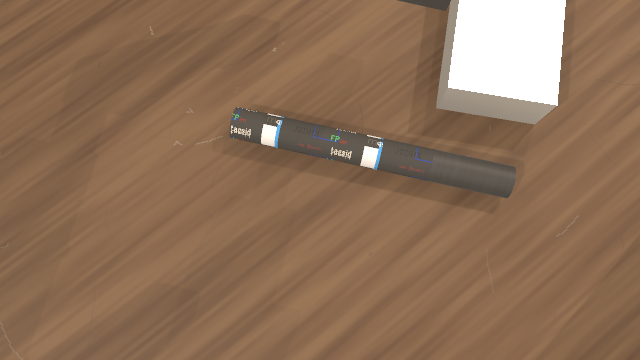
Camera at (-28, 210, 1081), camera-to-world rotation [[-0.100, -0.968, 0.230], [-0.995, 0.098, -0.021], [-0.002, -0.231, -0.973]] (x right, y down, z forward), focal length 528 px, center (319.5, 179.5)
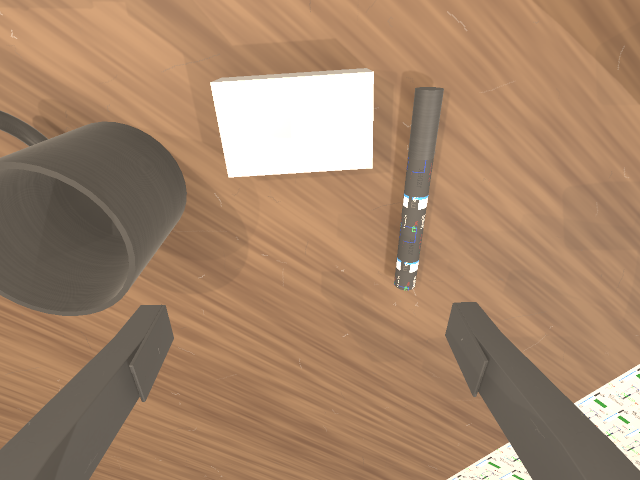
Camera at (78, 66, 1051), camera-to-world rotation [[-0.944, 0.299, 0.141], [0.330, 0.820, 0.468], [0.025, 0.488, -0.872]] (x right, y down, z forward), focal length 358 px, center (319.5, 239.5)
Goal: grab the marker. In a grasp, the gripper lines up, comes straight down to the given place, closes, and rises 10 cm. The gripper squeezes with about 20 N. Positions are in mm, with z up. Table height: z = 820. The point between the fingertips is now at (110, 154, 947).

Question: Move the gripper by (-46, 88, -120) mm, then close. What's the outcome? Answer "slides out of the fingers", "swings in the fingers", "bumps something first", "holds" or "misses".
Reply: holds

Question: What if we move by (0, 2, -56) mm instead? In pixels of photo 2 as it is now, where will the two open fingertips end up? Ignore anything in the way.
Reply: (209, 250) and (413, 249)

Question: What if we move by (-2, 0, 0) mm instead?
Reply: (175, 320) and (454, 317)

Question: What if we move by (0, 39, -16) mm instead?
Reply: (225, 358) and (450, 355)

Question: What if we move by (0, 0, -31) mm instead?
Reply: (193, 274) and (425, 273)
